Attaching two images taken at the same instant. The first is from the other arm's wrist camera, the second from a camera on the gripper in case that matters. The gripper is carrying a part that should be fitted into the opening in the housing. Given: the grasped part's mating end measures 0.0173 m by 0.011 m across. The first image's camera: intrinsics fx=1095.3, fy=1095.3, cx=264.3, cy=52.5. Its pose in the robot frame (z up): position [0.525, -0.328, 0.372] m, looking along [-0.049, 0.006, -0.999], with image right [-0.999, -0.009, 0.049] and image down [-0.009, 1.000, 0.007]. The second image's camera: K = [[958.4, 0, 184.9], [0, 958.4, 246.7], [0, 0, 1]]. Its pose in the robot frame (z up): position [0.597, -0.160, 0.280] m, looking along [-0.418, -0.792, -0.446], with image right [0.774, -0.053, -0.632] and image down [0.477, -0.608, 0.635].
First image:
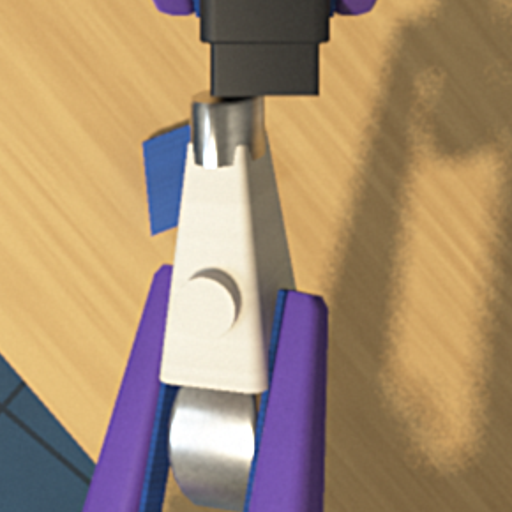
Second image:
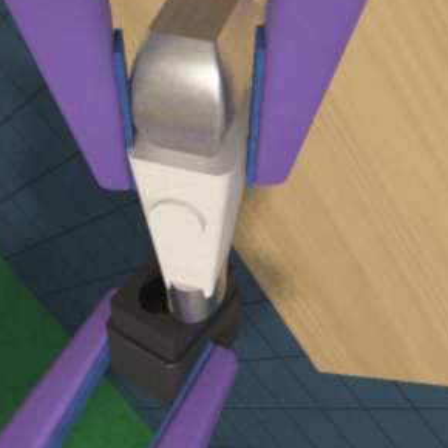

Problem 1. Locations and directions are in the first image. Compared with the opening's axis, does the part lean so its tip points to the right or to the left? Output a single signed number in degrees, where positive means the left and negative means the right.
2
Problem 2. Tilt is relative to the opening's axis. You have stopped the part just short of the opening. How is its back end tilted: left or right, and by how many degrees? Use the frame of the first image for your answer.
Right, 2°
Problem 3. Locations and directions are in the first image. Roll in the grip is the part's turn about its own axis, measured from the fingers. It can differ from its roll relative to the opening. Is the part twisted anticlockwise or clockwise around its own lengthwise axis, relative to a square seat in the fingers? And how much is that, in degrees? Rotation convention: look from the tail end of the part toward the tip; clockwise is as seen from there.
clockwise, 19°
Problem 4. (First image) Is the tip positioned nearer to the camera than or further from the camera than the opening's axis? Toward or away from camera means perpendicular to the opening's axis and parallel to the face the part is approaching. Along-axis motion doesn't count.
further
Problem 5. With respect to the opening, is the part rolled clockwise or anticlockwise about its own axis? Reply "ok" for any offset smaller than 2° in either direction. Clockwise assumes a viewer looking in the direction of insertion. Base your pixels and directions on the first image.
anticlockwise
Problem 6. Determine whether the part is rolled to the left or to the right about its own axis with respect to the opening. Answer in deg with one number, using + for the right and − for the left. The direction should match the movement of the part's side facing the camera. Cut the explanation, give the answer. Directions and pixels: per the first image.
-18
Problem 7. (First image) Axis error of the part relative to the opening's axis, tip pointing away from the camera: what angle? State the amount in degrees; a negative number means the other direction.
-4
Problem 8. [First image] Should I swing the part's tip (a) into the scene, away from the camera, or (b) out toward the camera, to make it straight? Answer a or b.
a
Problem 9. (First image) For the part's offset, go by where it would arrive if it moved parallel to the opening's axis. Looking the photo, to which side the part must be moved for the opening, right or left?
Right
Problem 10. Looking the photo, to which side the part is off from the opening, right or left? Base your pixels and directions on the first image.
Left
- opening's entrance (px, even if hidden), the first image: (264, 89)
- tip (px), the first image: (227, 94)
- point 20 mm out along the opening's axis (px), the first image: (264, 214)
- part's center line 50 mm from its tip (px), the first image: (236, 393)
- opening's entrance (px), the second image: (172, 283)
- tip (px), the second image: (197, 293)
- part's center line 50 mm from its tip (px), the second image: (197, 92)
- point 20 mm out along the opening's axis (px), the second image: (168, 219)
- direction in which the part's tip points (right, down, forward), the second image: [0.01, 0.70, 0.71]
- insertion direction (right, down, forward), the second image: [0.03, 0.64, 0.76]
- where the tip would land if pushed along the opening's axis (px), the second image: (197, 295)
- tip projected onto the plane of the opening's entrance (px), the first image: (227, 89)
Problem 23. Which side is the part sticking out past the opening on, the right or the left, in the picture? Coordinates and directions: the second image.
right
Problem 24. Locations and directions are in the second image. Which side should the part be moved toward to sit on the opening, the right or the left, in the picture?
left
